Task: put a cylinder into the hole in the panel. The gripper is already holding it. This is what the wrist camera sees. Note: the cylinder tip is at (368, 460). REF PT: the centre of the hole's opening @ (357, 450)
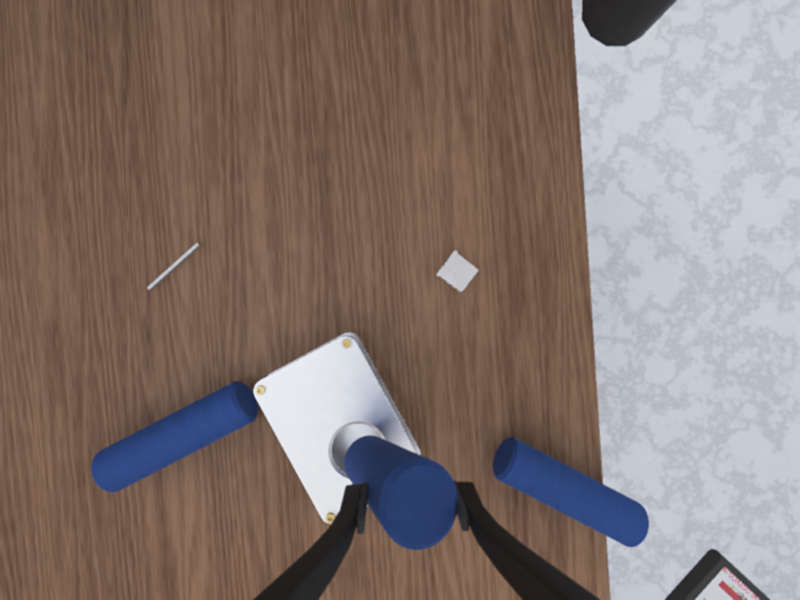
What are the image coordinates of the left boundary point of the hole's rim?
(331, 446)

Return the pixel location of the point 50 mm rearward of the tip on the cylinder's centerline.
(388, 477)

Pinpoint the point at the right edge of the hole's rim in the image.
(383, 455)

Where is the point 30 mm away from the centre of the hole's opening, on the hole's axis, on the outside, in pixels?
(352, 473)

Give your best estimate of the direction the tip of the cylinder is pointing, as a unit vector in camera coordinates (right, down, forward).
[-0.26, 0.25, 0.93]

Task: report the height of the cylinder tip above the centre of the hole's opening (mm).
15.0 mm

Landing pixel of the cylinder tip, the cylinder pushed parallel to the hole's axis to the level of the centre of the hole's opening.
(369, 450)

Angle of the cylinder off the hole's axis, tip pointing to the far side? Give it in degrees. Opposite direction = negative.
+17

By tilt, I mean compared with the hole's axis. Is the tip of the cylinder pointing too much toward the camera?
No

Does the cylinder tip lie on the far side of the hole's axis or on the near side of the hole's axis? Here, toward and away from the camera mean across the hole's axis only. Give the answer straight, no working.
Near side
